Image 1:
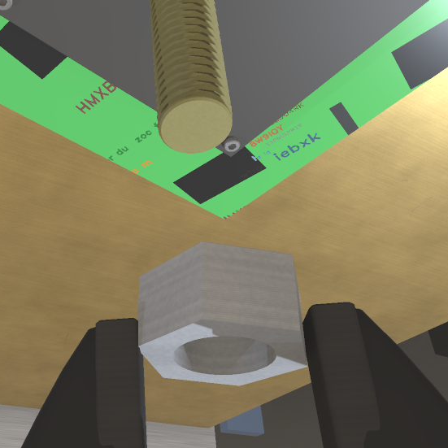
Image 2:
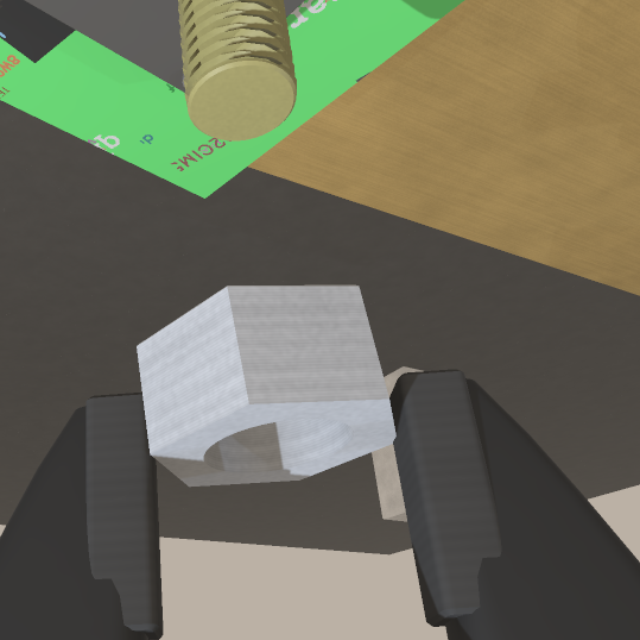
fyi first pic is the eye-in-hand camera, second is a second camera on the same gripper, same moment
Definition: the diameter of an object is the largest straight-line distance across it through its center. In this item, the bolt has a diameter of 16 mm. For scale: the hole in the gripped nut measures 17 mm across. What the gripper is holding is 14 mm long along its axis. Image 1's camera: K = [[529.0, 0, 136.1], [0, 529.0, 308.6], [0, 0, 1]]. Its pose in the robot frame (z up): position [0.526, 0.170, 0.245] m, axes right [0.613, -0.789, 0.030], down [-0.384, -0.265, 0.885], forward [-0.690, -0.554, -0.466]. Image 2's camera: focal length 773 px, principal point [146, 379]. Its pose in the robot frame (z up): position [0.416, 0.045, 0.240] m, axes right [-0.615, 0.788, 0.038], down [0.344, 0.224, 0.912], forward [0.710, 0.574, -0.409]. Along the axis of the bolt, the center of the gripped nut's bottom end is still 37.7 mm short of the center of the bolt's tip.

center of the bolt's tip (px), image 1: [195, 128]
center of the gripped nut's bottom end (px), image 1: [221, 285]
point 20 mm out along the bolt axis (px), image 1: [204, 204]
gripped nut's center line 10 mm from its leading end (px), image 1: [223, 337]
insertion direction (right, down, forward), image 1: [-0.03, -0.88, 0.47]
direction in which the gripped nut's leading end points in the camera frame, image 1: [0.05, -0.89, 0.45]
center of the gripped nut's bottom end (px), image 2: [257, 341]
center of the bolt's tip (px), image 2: [241, 105]
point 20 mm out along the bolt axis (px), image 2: [255, 223]
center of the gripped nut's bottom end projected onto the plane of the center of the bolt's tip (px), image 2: [230, 101]
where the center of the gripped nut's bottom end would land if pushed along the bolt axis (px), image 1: [203, 131]
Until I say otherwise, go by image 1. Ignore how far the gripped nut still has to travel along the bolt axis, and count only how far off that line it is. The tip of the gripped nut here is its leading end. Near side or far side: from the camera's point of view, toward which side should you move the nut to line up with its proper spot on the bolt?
Near side
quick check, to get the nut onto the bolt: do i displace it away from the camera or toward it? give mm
toward the camera, 1.1 mm
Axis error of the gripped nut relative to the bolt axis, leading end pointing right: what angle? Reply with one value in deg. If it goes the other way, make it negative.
+4
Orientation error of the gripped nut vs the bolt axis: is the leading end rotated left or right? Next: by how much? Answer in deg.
right, 4°
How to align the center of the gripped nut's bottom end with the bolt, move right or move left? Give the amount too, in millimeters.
left, 1.5 mm
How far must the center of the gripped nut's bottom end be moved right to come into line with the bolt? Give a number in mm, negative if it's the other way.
-1.5
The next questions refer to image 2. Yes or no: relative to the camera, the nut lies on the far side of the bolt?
No
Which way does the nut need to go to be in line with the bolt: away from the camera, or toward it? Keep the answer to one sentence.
It needs to go away from the camera.
